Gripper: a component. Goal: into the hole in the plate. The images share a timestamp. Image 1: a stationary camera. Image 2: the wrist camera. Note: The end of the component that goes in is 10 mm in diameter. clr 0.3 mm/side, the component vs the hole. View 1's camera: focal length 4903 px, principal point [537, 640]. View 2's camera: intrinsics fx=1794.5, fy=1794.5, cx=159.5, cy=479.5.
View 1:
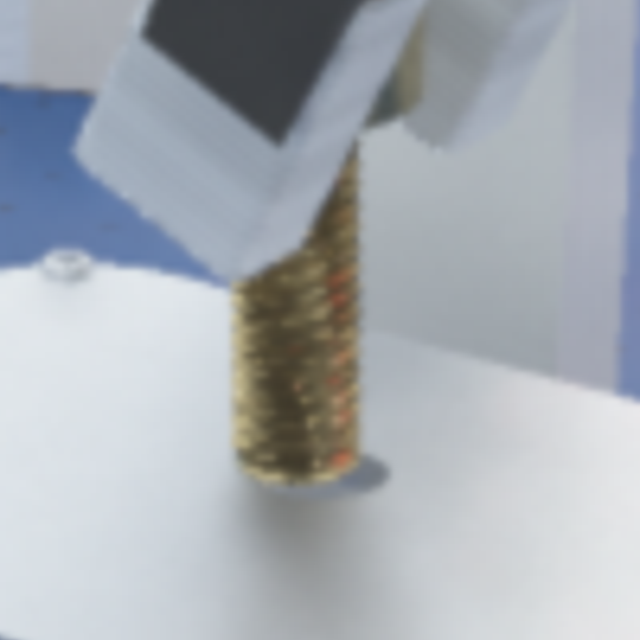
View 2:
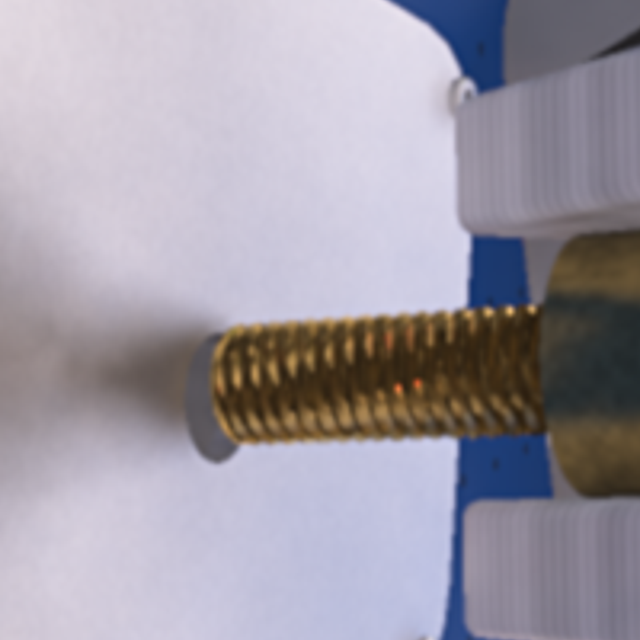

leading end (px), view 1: [296, 460]
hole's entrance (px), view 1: [320, 472]
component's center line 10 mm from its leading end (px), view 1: [295, 336]
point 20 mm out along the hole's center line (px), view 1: [327, 217]
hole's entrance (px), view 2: [219, 398]
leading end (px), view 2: [239, 385]
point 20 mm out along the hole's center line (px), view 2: [449, 404]
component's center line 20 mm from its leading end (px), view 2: [470, 373]
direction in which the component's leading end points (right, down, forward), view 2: [-0.84, 0.02, 0.55]
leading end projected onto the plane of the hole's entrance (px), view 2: [228, 385]
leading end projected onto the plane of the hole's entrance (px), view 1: [296, 472]
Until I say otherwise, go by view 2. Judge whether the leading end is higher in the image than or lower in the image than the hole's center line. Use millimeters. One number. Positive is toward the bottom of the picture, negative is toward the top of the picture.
-1.1
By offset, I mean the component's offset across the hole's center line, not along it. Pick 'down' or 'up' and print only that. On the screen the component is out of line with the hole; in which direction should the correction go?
down
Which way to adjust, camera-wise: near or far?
Near.
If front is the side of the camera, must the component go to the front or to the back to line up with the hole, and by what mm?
To the front, 1.4 mm.
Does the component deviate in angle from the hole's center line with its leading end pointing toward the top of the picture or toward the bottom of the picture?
down
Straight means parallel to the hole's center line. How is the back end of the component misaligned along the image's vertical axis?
Tilted up
